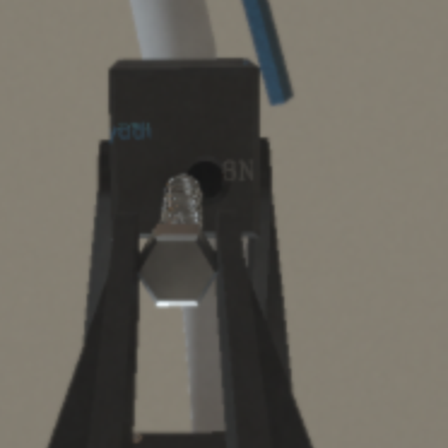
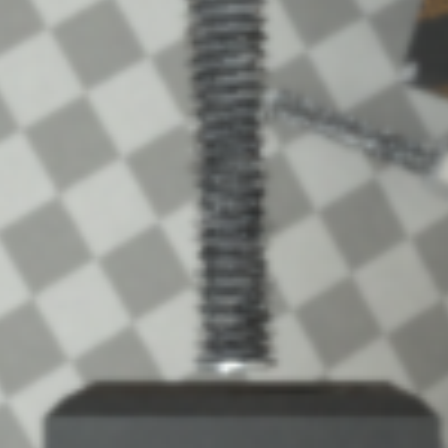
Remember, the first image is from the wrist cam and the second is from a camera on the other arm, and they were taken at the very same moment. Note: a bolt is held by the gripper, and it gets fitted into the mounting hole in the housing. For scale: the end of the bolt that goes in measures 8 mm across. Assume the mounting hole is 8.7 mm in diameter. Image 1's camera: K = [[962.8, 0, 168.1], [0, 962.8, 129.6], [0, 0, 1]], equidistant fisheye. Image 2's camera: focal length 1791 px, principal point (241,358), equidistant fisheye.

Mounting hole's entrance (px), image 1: (205,180)
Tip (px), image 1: (183,191)
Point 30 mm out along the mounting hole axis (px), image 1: (210,209)
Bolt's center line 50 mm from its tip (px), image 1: (177,263)
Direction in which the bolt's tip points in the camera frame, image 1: [0.03, -0.19, 0.98]
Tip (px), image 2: (236,367)
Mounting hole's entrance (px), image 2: (291,390)
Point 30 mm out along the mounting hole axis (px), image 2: (291,64)
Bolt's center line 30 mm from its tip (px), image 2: (226,36)
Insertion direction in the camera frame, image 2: [0.00, 1.00, 0.02]
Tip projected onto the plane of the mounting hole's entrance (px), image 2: (236,391)
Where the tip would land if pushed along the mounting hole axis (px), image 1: (182,189)
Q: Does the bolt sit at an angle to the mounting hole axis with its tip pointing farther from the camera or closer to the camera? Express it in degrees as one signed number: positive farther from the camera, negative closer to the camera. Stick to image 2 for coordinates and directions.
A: 3
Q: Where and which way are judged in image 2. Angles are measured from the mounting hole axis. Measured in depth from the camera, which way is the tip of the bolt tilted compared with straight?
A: Away from the camera
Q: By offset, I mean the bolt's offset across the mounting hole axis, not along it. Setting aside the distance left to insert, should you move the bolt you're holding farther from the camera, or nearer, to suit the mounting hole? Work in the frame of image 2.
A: Farther
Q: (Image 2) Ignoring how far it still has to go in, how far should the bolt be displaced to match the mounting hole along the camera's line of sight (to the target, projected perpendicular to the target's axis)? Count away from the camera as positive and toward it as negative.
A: +2.0 mm
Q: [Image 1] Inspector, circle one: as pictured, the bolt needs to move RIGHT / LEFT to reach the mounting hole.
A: Right
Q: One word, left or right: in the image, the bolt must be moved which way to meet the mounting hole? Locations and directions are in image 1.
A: right
